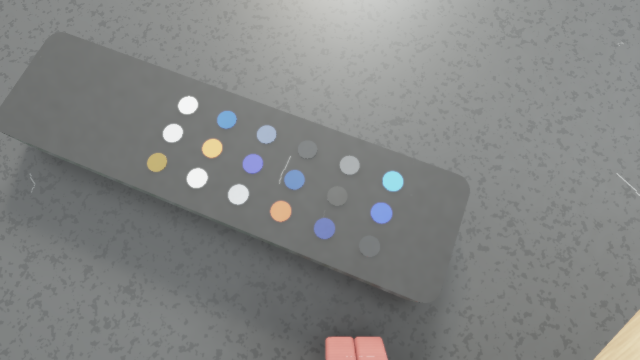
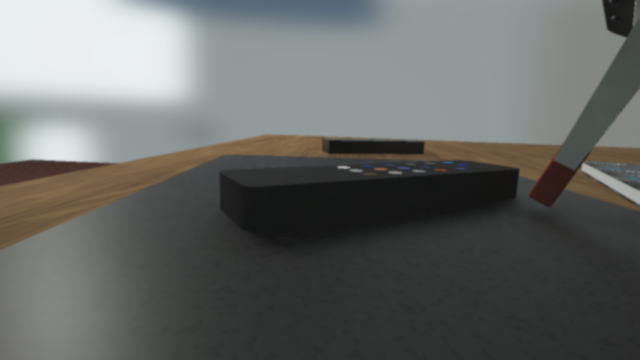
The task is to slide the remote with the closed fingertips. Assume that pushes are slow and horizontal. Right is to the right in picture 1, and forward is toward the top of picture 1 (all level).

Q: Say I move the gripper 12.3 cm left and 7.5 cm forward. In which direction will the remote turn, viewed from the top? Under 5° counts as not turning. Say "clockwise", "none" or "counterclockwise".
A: none
